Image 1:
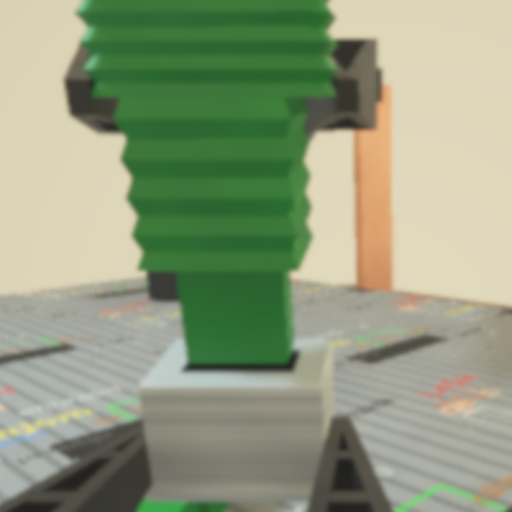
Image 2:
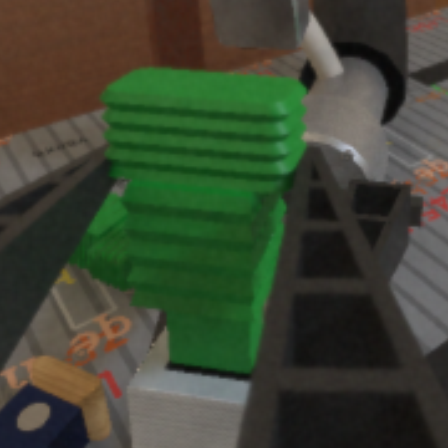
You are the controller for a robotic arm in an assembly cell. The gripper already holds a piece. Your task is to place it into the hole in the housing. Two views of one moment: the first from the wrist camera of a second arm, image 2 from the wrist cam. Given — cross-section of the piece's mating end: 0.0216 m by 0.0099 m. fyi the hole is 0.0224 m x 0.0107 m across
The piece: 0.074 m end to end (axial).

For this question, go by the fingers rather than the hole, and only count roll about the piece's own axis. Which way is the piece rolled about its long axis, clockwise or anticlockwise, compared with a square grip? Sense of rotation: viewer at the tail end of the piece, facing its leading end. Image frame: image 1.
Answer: clockwise
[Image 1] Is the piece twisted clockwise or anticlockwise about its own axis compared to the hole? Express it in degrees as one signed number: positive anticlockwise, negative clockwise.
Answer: 0
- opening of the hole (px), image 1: (242, 360)
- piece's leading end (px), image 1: (242, 354)
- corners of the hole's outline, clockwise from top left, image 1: (198, 350), (296, 350), (290, 370), (185, 370)
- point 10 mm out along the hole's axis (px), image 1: (239, 317)
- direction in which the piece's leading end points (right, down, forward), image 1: [0.00, 0.93, 0.37]
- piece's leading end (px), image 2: (217, 354)
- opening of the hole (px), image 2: (217, 358)
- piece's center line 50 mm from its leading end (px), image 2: (209, 179)
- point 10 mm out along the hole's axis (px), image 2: (216, 326)
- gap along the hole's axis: 1 mm
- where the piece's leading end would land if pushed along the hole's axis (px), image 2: (217, 358)
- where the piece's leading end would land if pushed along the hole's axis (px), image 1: (243, 360)
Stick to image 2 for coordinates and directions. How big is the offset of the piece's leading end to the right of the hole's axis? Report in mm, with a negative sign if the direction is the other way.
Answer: 0
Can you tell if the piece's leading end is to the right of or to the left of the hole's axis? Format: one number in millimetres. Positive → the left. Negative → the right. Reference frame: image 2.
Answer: 0
